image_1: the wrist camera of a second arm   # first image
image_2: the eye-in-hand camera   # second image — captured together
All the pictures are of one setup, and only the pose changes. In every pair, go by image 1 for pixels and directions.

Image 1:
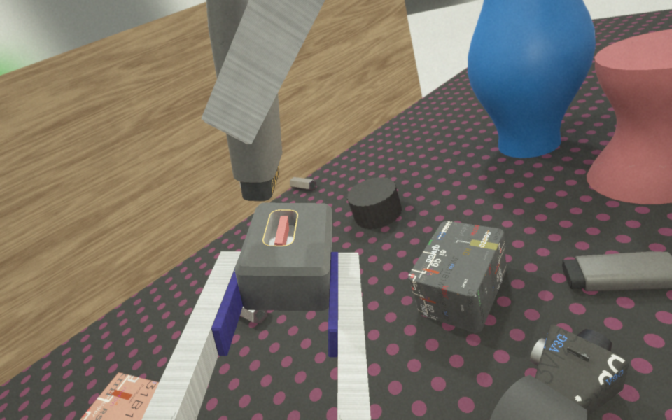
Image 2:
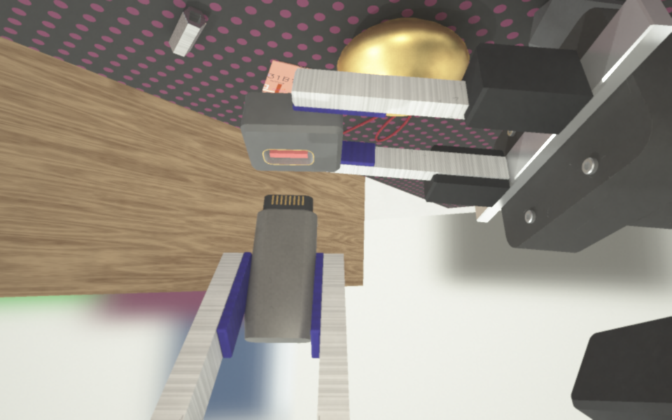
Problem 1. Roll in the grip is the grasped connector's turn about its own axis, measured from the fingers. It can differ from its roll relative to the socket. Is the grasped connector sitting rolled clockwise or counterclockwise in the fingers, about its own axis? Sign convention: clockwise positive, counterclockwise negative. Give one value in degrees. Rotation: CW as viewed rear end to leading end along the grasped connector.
2
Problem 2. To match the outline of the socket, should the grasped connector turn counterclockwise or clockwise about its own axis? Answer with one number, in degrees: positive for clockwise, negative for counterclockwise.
-1
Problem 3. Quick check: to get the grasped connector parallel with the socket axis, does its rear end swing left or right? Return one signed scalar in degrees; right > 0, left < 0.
-1
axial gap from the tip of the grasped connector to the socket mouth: 15.6 mm

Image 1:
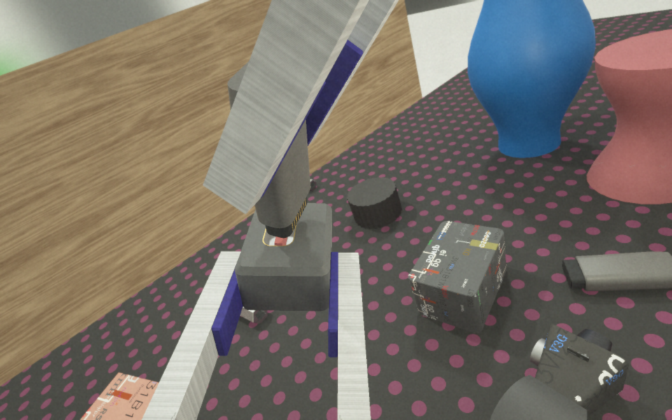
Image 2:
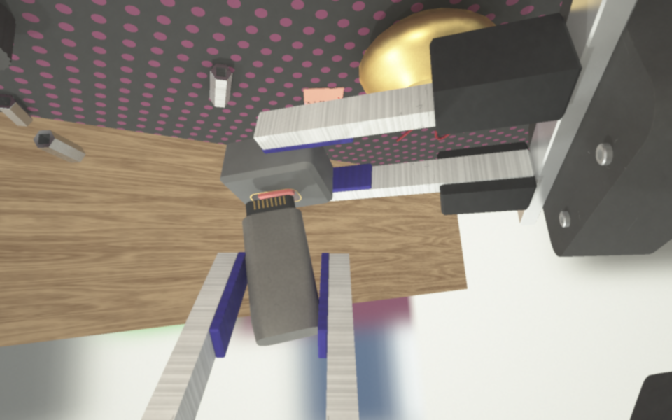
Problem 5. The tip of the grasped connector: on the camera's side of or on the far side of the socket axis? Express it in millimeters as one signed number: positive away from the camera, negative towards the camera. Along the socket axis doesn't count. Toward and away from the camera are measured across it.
0.3
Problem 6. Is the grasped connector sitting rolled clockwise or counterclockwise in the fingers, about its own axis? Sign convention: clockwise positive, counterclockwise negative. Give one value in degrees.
0
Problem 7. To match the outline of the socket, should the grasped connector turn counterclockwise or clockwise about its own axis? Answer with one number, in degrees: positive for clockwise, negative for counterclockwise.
-17
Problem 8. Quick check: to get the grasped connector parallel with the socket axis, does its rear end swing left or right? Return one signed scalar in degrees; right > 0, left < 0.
2
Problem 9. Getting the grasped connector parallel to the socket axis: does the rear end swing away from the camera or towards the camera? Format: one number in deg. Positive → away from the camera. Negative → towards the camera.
13
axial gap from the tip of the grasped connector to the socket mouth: 3.6 mm

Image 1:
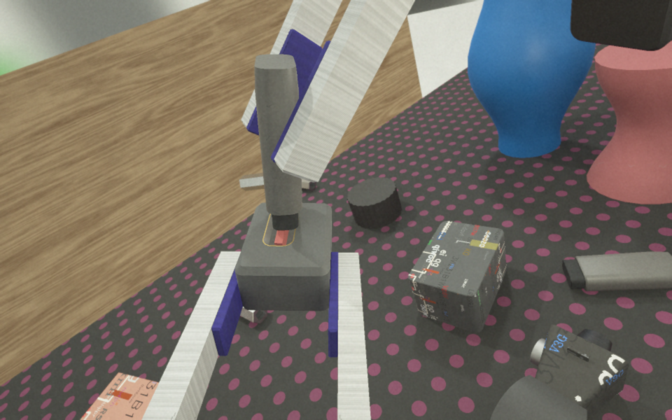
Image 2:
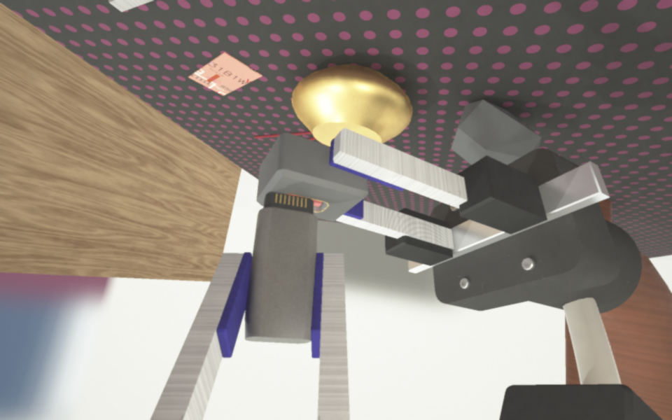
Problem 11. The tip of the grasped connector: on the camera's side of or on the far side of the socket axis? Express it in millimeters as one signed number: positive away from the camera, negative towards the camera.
5.4
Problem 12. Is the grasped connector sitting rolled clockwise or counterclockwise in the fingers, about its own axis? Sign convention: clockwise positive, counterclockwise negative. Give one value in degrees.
18
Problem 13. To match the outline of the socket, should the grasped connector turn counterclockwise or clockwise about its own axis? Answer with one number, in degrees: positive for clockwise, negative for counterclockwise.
10
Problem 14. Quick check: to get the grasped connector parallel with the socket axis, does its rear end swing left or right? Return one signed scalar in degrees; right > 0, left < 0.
-2
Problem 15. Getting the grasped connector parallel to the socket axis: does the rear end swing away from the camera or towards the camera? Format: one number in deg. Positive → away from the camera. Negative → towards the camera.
-1
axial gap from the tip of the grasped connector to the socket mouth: 0.4 mm

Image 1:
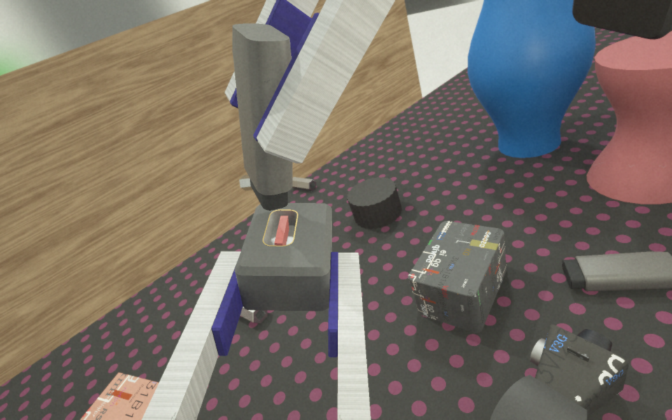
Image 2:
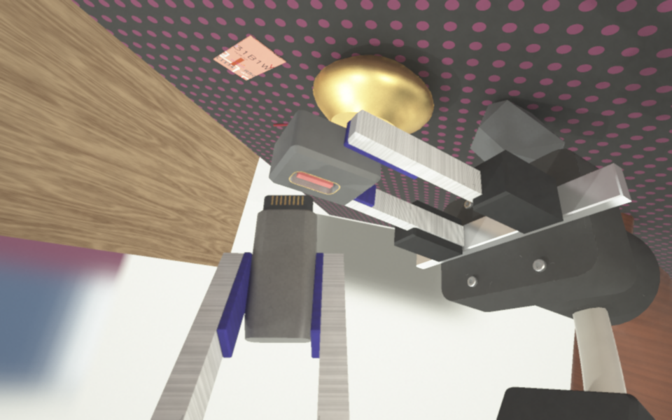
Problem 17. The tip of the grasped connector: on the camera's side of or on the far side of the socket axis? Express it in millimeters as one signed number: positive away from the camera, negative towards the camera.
7.9
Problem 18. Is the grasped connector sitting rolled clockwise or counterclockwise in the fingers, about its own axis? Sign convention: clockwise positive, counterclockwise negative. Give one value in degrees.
0
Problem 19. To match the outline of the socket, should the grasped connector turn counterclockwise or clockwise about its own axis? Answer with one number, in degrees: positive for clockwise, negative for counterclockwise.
28
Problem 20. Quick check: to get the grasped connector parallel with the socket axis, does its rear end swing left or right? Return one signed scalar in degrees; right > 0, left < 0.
-3
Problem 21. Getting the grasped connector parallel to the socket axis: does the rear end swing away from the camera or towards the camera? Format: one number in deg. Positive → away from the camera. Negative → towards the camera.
3
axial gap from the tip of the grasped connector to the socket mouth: 7.4 mm
